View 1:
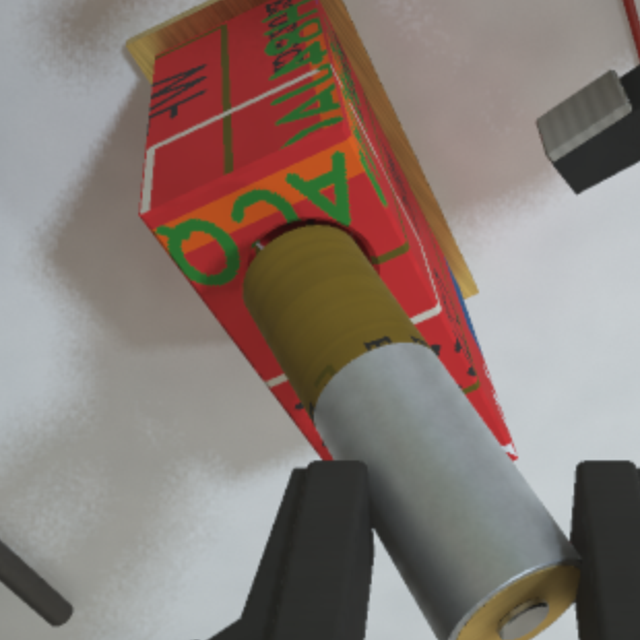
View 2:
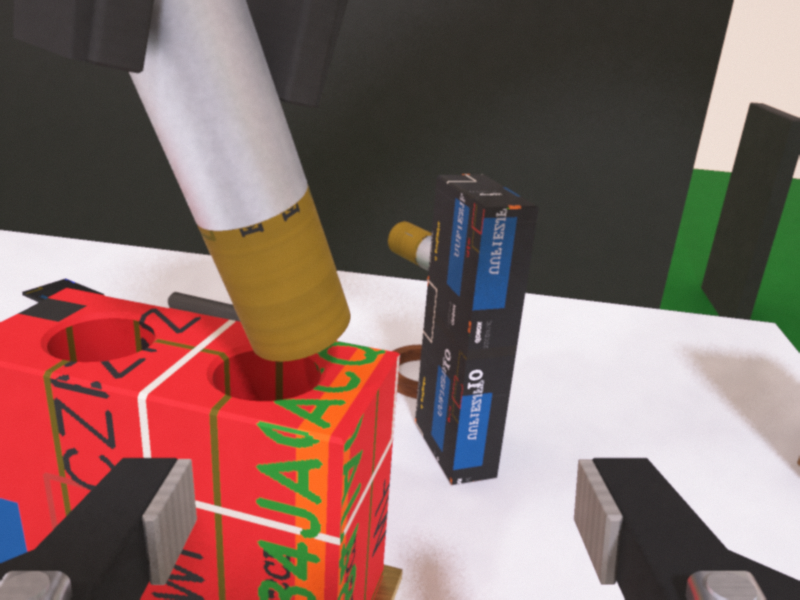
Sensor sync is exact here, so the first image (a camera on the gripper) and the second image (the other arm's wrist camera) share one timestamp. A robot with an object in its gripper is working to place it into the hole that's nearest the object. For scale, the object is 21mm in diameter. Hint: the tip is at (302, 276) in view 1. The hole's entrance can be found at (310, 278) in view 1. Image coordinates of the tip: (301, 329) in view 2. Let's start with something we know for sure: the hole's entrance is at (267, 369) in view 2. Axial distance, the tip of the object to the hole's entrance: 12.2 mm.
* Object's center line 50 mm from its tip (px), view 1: (445, 498)
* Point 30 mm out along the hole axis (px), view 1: (325, 383)
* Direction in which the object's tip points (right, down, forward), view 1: [-0.49, -0.68, 0.54]
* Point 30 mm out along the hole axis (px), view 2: (265, 237)
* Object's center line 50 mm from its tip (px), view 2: (208, 89)
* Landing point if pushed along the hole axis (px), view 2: (301, 381)
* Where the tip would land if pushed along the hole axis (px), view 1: (297, 237)
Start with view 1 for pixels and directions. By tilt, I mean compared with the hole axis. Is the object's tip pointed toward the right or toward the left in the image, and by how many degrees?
Toward the left, 18°
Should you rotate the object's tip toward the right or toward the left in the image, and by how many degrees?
Toward the right, 18°
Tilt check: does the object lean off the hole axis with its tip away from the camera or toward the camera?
Toward
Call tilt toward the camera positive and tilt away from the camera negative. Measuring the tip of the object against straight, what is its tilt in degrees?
+9°
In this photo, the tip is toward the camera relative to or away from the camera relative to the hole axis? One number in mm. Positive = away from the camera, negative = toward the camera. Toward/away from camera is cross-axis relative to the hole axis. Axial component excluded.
-8.7
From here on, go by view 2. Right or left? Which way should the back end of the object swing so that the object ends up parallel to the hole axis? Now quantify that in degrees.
Right, 19 degrees
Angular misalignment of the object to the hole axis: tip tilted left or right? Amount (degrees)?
Right, 19 degrees
